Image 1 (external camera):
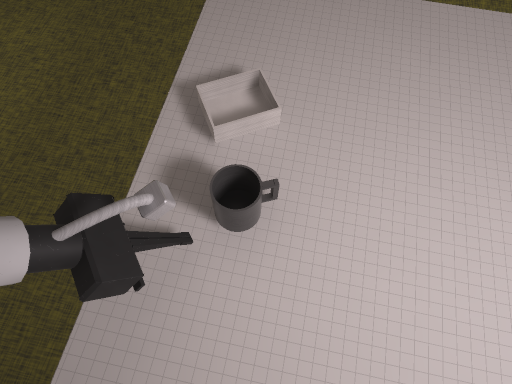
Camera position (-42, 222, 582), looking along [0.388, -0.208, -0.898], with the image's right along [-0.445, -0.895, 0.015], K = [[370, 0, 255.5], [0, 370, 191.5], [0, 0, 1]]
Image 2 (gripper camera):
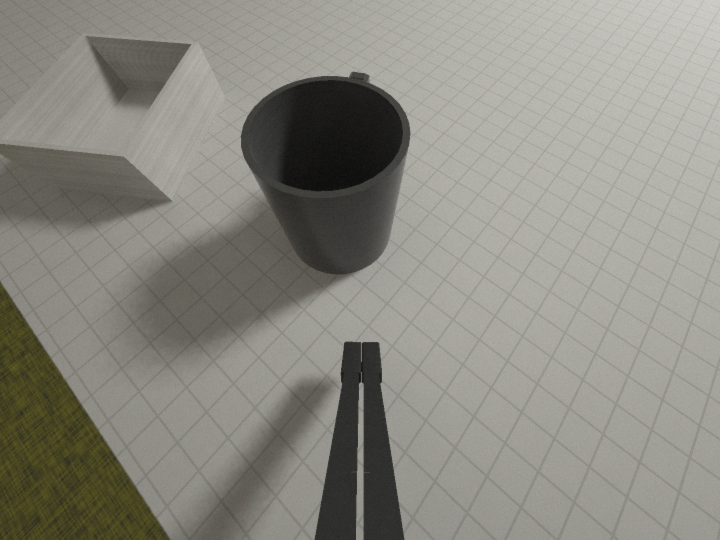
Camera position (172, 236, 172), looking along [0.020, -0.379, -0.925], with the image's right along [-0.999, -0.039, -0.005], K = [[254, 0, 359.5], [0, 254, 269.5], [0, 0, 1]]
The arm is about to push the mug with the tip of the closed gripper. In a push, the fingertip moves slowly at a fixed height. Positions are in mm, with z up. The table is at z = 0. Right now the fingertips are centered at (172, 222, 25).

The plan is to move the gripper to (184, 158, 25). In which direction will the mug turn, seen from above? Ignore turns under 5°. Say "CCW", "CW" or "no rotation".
no rotation
